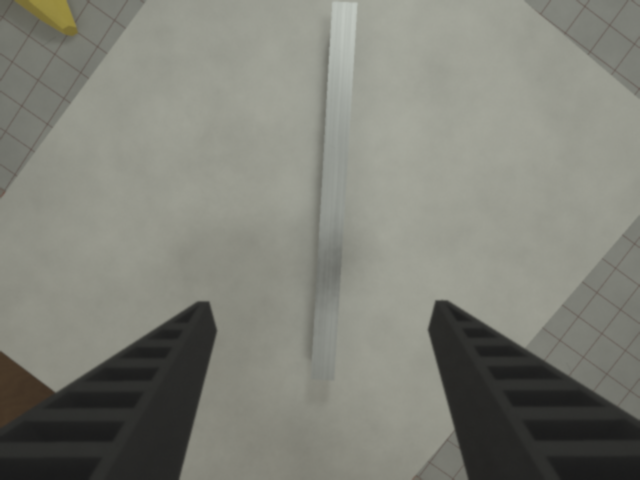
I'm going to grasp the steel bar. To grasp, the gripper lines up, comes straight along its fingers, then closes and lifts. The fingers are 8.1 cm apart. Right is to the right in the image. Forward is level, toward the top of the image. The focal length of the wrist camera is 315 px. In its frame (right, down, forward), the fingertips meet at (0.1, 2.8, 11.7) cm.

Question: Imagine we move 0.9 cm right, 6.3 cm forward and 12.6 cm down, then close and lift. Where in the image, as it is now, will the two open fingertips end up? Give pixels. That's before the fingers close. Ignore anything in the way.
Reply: (280, 185) and (386, 184)

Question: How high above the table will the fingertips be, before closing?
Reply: 2.3 cm

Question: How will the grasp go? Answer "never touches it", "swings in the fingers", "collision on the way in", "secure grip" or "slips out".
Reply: secure grip

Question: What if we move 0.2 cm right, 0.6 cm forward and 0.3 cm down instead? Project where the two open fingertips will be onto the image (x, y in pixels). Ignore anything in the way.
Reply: (220, 299) and (432, 297)

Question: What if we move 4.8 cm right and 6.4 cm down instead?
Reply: (334, 283) and (475, 282)

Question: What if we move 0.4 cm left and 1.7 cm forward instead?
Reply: (200, 270) and (420, 268)

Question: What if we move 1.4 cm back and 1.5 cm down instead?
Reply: (226, 337) and (418, 336)

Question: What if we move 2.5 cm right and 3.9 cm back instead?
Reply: (282, 417) and (496, 416)

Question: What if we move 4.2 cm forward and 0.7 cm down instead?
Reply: (217, 205) and (427, 203)

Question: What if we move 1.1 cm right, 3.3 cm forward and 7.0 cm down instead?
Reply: (272, 226) and (410, 225)

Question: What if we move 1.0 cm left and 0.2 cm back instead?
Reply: (187, 320) and (404, 319)
